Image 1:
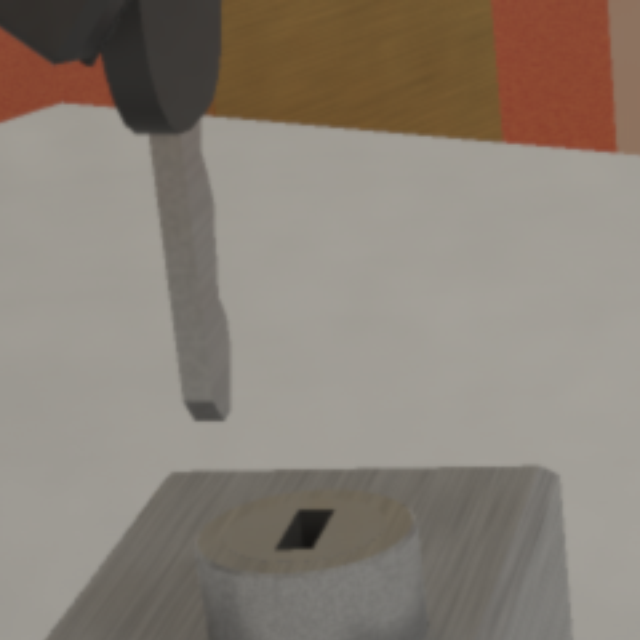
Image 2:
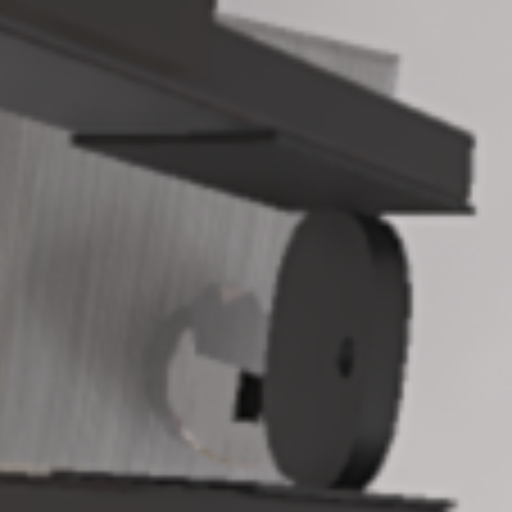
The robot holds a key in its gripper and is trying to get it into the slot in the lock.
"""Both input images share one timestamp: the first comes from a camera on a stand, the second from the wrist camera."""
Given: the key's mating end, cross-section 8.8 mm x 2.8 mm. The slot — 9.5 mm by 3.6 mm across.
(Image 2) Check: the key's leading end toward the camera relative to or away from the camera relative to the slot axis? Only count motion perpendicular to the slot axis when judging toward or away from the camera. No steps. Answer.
Toward

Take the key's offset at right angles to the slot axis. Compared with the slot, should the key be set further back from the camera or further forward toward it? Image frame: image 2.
Further back

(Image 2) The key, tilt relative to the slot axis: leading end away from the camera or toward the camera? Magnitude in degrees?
Toward, 2 deg

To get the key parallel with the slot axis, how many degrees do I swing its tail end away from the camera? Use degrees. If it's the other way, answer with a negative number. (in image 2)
-2

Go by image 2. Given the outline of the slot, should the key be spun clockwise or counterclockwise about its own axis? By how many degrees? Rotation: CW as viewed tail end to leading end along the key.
Clockwise, 2 deg
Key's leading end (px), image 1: (212, 416)
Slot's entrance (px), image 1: (305, 529)
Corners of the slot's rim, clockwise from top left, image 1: (298, 509), (335, 509), (312, 550), (274, 550)
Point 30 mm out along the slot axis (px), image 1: (261, 204)
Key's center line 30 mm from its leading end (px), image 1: (172, 89)
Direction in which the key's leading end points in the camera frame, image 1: [0.03, 0.88, 0.48]
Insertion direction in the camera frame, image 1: [0.05, 0.88, 0.48]
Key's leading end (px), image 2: (203, 315)
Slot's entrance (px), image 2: (251, 384)
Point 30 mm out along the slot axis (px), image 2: (335, 414)
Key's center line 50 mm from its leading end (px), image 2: (368, 360)
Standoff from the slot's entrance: 8.3 mm
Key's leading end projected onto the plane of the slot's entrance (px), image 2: (183, 309)
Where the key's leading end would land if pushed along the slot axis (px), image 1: (225, 499)

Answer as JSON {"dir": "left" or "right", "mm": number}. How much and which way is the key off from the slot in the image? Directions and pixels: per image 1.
{"dir": "left", "mm": 6.9}

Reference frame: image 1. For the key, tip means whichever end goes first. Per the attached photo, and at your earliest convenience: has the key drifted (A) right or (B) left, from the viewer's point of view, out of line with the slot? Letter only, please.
B

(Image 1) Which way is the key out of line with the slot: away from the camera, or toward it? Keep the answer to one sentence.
It is out of line away from the camera.

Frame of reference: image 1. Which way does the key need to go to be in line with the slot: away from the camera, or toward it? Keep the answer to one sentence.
It needs to go toward the camera.
